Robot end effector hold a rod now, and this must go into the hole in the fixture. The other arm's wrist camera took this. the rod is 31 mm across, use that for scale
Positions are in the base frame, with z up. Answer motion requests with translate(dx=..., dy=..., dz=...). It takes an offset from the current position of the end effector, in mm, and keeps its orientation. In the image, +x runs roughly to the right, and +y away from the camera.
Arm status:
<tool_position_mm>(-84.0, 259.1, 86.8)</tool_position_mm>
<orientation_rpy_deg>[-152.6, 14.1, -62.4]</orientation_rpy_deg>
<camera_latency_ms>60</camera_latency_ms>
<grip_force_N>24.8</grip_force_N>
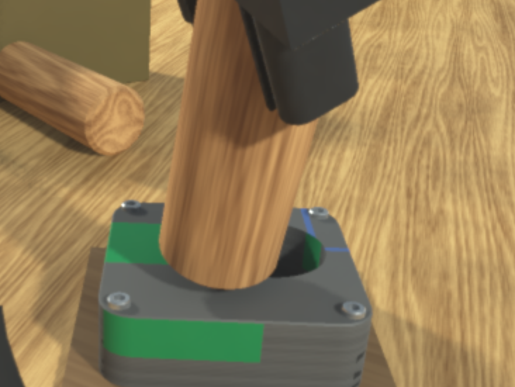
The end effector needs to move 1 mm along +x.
translate(dx=1.0, dy=0.0, dz=0.0)
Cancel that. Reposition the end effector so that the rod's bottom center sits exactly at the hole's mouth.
translate(dx=14.4, dy=15.4, dz=-5.9)
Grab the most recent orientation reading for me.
[-152.6, 14.1, -62.4]
